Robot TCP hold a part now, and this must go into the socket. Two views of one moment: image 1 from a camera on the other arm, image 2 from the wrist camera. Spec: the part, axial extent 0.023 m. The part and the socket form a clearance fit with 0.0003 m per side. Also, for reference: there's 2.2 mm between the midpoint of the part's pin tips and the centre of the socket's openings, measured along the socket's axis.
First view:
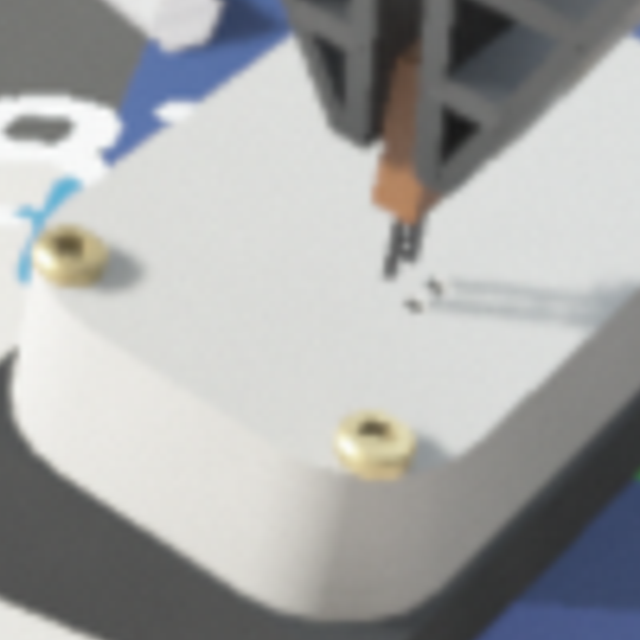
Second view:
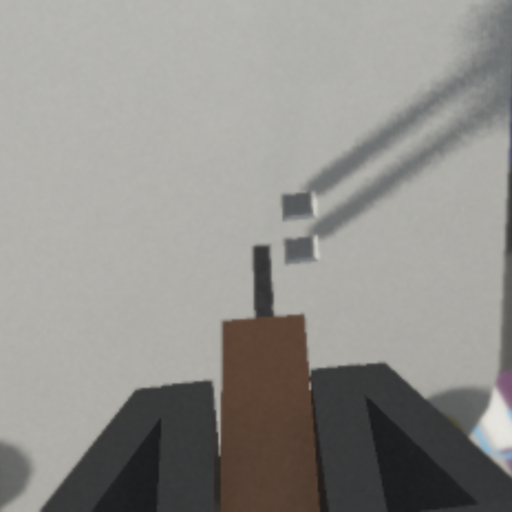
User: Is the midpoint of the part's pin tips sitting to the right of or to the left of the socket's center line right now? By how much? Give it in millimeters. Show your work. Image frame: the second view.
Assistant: Tip at [263, 274], socket at [300, 228]
Gap along the axis ≈ 2.2 mm
Pushed straight in, it lands at [261, 249]
Its miss has a component of 40.9 px left
Scale that way ≈ 16.17 px/mm
Offset = 40.9 / 16.17 = 2.5 mm
Answer: 2.5 mm left
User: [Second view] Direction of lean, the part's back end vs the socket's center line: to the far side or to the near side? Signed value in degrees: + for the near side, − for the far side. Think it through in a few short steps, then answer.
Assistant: Tip at [263, 274]
10 mm back along its center line: [268, 401]
If it were straight, that would be at [273, 404]
The difference has a component of 3.8 px to the near side
At about 13.23 px/mm, that's 3.8 / 13.23 = 0.3 mm
Its back end leans asin(0.3 / 10) = 2° that way, so its tip points to the far side
Answer: +2
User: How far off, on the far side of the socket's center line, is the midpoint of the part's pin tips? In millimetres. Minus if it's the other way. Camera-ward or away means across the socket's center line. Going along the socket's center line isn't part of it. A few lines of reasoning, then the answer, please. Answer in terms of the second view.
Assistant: The second view: tip at [263, 274], socket at [300, 228]
The first view: tip at [400, 268], socket at [427, 295]
Let g be the gap along the axis, d the offset away from the second view's camera, and s the offset to the right in the second view
s ≈ -2.5 mm
In the second view it looks 2.4 mm out along the axis: 0.66 g + 0.75 d + 0.02 s = 2.4
In the first view it looks 1.6 mm out along the axis: 0.78 g - 0.57 d - 0.24 s = 1.6
Solving: g = 2.2 mm, d = 1.3 mm
Answer: +1.3
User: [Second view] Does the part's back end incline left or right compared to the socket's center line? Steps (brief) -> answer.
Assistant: Tip at [263, 274]
10 mm back along its center line: [268, 401]
If it were straight, that would be at [273, 404]
The difference has a component of 5.3 px left
At about 18.62 px/mm, that's 5.3 / 18.62 = 0.3 mm
Its back end leans asin(0.3 / 10) = 2° that way, so its tip points right
Answer: left
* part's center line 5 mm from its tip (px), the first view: [409, 222]
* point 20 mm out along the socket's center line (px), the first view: [469, 112]
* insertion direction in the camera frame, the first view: [-0.13, 0.89, 0.44]
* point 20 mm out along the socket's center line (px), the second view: [333, 505]
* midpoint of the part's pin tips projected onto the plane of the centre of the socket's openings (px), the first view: [395, 288]
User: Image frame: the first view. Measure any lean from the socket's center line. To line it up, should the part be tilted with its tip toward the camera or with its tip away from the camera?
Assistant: Tilt it 2° with its tip away from the camera.
